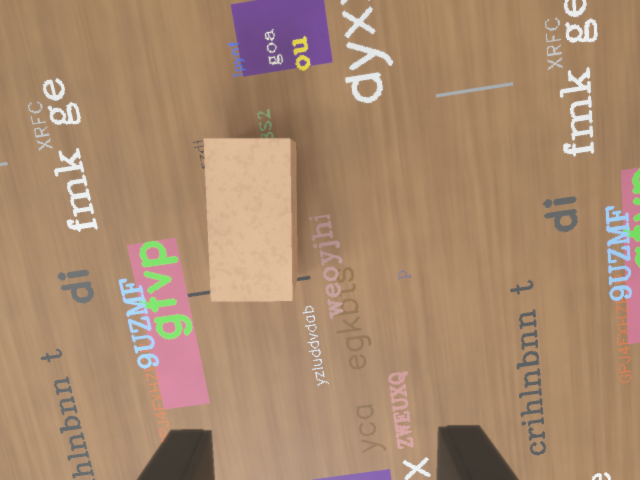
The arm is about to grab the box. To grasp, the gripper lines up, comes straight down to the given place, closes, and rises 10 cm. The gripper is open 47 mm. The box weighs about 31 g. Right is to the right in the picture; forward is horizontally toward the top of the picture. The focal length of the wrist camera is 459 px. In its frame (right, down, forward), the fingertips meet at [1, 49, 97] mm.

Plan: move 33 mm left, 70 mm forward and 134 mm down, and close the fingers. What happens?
It's held firmly, and lifts cleanly.
